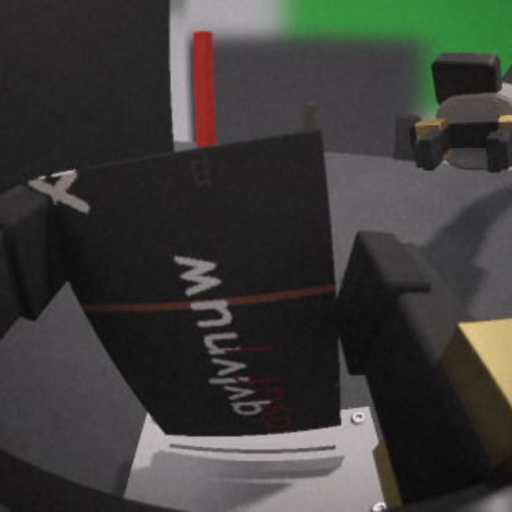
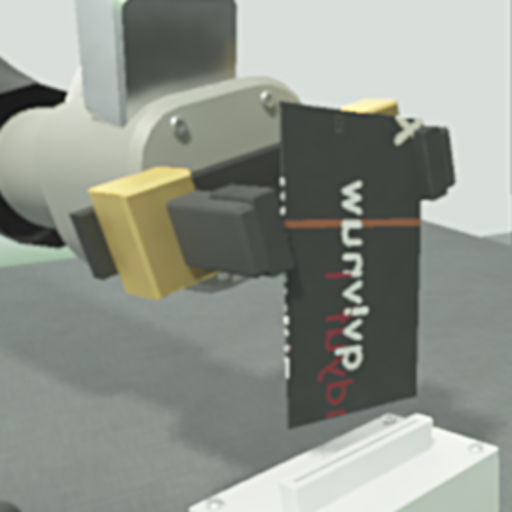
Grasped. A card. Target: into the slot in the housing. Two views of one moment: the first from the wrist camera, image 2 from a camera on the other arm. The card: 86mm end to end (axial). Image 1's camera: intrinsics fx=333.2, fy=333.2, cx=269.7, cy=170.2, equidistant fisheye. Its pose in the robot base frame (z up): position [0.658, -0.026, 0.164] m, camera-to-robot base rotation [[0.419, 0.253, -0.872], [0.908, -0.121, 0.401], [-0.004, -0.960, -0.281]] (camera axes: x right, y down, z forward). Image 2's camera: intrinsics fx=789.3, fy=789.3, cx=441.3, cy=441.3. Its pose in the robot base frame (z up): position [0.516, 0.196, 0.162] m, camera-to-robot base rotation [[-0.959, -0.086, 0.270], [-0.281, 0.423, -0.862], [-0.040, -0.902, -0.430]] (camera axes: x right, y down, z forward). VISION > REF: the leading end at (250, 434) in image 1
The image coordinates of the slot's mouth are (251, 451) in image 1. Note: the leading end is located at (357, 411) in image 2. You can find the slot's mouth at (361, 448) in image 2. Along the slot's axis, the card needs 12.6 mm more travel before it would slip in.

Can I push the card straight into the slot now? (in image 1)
Not yet. Tilt the card's upper end 9° right, pivoting on its leading end. Then slide it straight in.
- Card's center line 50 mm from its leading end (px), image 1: (203, 325)
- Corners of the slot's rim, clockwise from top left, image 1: (171, 443), (333, 445), (334, 449), (170, 447)
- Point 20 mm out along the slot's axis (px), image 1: (248, 423)
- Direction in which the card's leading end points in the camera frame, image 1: [0.15, 0.94, 0.31]
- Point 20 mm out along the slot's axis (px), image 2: (355, 389)
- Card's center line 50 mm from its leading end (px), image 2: (357, 245)
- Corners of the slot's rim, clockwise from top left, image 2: (293, 480), (415, 419), (419, 420), (297, 481)
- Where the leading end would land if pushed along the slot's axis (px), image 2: (360, 448)
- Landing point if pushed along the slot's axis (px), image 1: (251, 451)
